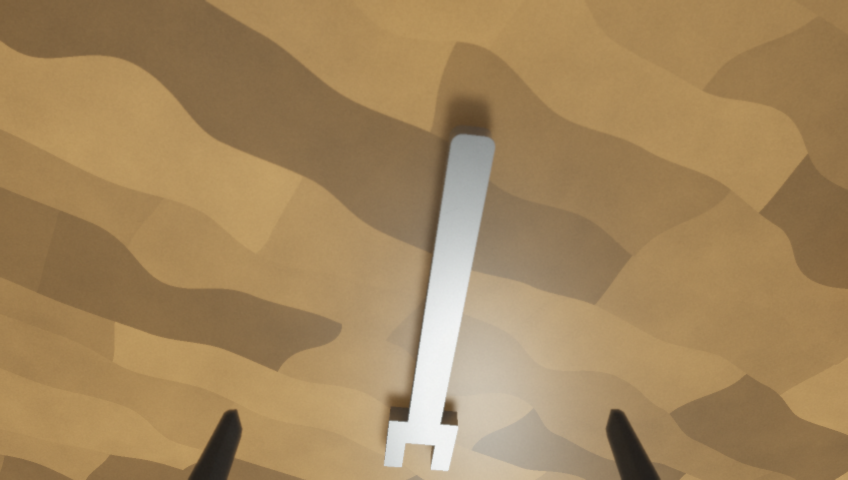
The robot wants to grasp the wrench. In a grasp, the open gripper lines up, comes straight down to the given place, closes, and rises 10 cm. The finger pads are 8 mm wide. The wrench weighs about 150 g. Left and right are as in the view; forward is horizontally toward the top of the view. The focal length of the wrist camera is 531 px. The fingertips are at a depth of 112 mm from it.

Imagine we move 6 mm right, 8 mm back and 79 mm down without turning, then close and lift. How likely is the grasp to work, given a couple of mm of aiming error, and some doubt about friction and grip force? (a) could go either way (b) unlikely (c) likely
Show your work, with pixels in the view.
Open fingertips: (329, 249) and (554, 249)
Their height above the table: 5 mm
Way in: clear.
The fingers overlap it by 3 mm from their tips.
Width at the pads: 13 mm
Once gripped, the pads press on it head-on.
Weight: about 150 g
Center of mass: (436, 344), 45 mm horizontally from the middle of where it's gripped
The pads can hold that.
Answer: c

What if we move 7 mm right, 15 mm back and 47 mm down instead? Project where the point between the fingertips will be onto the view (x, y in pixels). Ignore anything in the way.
(446, 325)

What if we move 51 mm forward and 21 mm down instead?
(423, 153)

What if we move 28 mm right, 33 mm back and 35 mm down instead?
(518, 397)

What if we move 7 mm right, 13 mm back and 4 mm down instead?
(452, 441)

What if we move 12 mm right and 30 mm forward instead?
(489, 306)
